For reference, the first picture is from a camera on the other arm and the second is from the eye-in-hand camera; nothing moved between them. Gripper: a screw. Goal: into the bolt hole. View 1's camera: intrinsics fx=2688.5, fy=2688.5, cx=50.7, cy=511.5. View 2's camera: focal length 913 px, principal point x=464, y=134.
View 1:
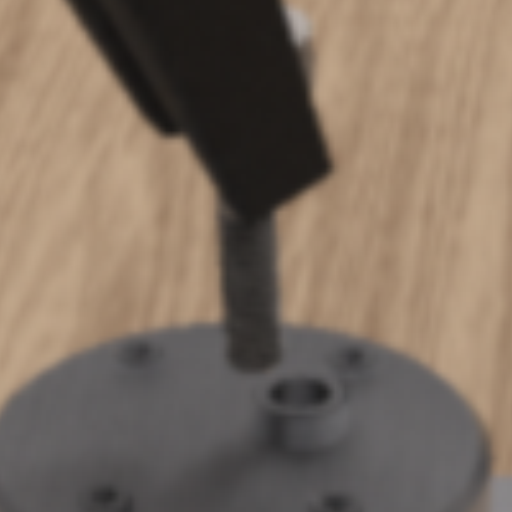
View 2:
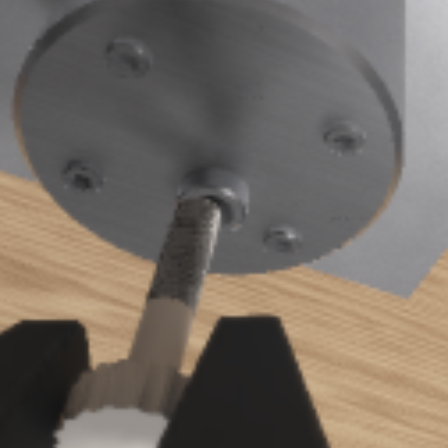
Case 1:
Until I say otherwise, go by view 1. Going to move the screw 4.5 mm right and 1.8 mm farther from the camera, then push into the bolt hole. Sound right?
No. Swing the screw's back end 2° right, pivoting on its tip. Then make that move, and guide it straight in.
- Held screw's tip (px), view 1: x=255, y=359
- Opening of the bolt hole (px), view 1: x=300, y=392
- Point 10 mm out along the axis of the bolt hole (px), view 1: x=299, y=305
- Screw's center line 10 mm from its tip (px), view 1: x=249, y=271
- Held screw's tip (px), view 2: x=198, y=212
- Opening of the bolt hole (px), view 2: x=210, y=212
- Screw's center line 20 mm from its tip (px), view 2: x=163, y=331
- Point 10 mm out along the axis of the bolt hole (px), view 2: x=196, y=266
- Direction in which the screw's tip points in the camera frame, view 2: [-0.04, -0.61, 0.79]
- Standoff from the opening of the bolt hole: 4.9 mm
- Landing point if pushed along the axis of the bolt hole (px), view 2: x=204, y=186
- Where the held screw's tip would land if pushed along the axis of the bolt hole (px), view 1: x=255, y=402

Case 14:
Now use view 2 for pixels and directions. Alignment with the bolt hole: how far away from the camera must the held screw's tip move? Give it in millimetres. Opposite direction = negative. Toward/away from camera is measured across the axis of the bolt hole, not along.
+4.6

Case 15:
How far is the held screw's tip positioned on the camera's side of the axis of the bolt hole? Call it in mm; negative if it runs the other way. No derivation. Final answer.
+4.6
